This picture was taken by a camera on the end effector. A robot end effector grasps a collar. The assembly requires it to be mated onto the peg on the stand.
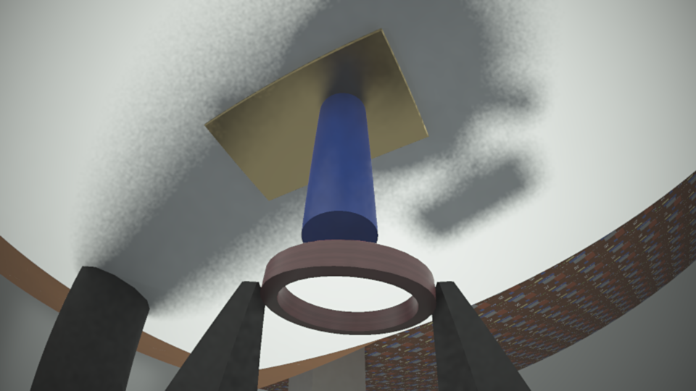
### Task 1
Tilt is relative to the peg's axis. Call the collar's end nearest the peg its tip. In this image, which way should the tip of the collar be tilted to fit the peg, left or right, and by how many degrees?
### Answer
Left, 4 degrees
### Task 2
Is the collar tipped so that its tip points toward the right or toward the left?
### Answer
Its tip points toward the right.
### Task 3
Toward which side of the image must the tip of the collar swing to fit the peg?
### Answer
Left
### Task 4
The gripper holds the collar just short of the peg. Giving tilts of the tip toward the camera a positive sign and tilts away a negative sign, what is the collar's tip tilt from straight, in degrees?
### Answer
+5°
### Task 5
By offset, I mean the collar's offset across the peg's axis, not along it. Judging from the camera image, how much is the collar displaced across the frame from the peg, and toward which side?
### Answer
2 mm toward the right
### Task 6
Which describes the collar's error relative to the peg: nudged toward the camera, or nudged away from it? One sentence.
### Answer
It's nudged away from the camera.
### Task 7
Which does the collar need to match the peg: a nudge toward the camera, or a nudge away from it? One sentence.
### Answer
It needs a nudge toward the camera.
